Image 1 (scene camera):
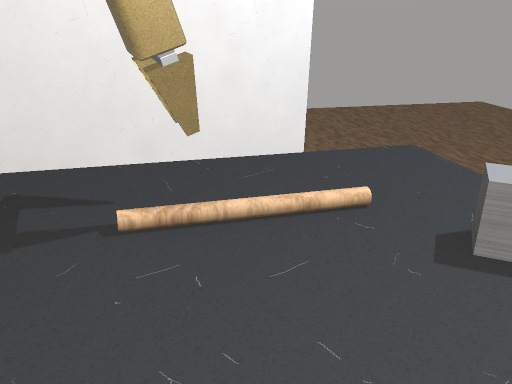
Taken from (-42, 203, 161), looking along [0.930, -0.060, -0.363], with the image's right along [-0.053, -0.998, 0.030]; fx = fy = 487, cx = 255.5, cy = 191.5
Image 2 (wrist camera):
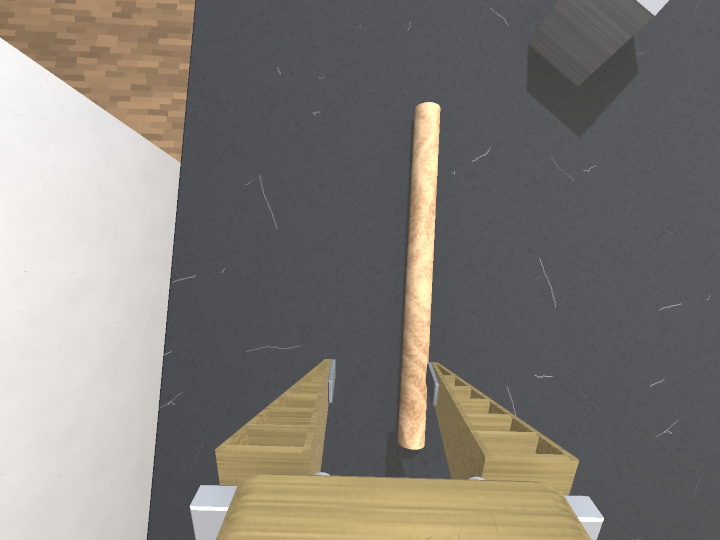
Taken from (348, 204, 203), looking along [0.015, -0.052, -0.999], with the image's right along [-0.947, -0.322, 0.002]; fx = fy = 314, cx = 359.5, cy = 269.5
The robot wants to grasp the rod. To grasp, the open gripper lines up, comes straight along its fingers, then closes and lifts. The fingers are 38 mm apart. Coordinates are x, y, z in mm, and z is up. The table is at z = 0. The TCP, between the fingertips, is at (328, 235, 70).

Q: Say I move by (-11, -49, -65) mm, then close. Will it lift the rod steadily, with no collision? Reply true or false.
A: true
